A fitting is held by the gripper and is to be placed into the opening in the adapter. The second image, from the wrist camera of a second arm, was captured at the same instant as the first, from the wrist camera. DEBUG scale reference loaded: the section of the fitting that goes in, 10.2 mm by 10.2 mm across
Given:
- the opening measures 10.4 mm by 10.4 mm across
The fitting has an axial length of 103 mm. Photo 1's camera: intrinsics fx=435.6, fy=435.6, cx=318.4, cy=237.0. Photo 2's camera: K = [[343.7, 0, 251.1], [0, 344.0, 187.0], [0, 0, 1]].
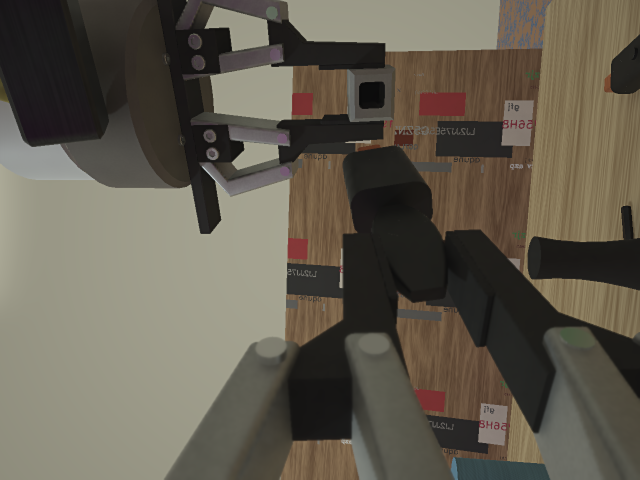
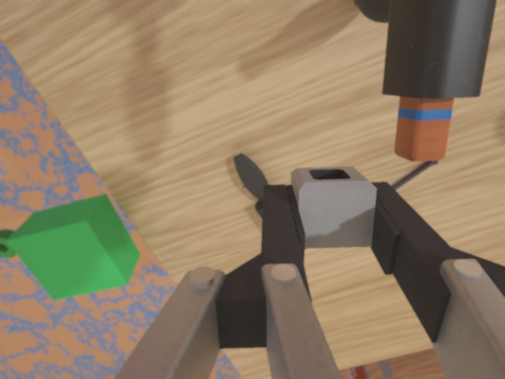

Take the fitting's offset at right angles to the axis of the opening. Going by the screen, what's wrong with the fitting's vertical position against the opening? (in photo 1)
It's low

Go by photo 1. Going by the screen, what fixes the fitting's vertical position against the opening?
Bring it higher

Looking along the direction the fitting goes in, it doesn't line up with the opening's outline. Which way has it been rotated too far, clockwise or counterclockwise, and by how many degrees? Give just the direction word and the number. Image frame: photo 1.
counterclockwise 7

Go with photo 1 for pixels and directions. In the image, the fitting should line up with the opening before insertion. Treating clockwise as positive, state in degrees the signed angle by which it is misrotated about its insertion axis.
-7°

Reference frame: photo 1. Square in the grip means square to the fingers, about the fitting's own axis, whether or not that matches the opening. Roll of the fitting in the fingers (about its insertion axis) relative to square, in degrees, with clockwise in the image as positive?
-8°
